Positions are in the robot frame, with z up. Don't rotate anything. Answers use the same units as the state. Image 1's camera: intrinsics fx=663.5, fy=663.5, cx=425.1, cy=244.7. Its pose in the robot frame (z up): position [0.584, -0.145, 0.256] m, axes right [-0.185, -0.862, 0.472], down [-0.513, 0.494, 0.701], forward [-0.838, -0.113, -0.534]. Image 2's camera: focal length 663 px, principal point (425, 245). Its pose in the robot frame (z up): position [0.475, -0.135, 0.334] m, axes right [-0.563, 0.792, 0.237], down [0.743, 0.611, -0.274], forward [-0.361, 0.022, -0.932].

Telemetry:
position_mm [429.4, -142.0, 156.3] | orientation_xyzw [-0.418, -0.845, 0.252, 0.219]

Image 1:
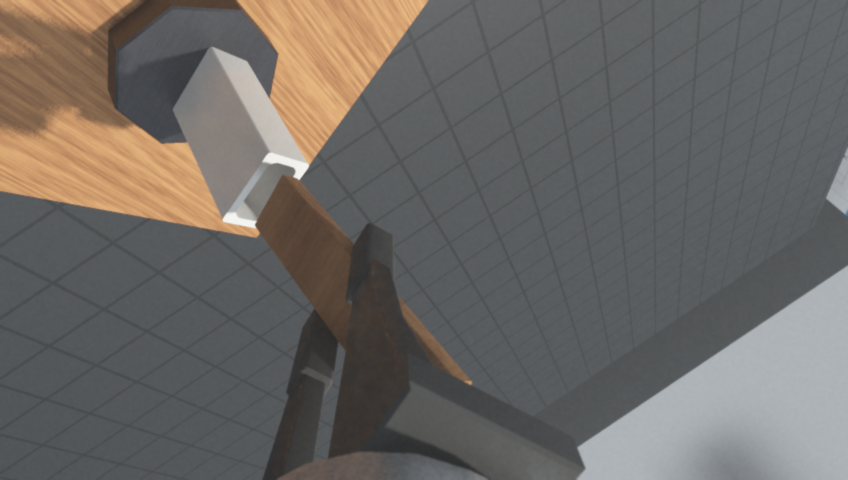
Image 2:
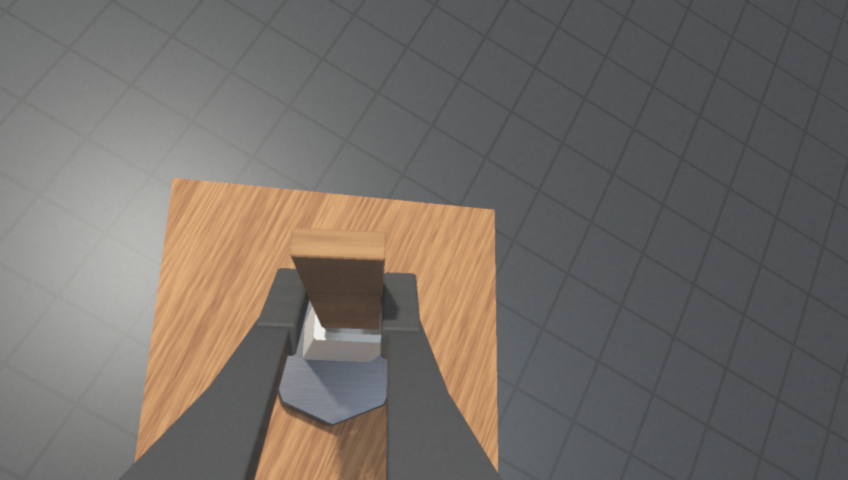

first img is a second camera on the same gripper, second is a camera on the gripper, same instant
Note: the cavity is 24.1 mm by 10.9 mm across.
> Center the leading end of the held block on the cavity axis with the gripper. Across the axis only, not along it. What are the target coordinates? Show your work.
Now at [429.4, -142.0, 156.3]
Move by [-3.8, 1.7, 0.0]
x: 429.4 - 3.8 = 425.6
y: -142.0 + 1.7 = -140.3
z: 156.3 + 0.0 = 156.3
Answer: [425.6, -140.3, 156.3]
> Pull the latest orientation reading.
[-0.418, -0.845, 0.252, 0.219]
